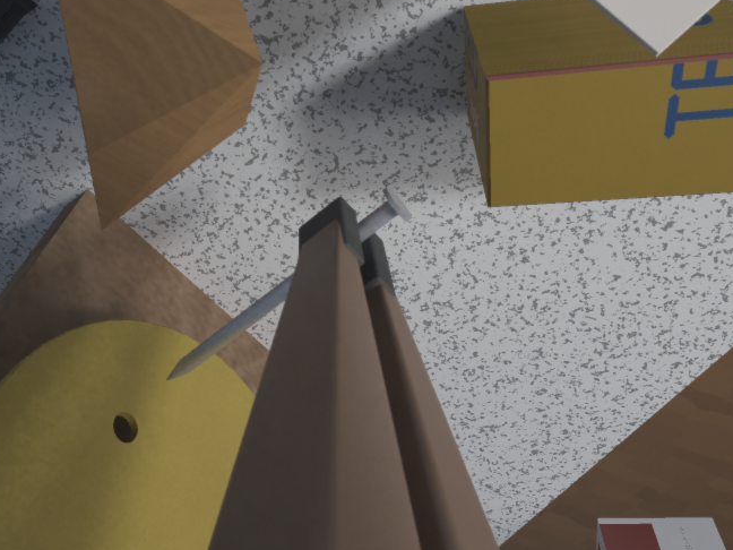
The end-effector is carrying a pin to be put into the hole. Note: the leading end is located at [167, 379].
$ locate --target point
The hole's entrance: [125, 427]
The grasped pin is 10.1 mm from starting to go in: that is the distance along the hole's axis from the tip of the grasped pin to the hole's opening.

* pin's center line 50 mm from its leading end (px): [343, 244]
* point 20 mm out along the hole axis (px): [189, 393]
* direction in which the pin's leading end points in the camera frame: [-0.76, 0.62, 0.22]
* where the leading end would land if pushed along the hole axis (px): [136, 396]
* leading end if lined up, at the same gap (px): [157, 410]
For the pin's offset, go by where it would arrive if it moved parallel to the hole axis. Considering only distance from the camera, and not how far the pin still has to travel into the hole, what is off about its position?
It is too far from the camera
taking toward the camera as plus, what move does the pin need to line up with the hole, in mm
+6.2 mm
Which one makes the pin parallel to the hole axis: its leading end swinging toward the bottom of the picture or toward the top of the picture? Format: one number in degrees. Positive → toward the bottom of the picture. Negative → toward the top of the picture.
-7
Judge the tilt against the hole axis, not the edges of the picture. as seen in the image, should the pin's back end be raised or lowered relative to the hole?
it should be lowered.
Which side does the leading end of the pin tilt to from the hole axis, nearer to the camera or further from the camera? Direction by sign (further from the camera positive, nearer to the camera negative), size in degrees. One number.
-9
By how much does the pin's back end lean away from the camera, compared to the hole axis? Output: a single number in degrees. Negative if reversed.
+9
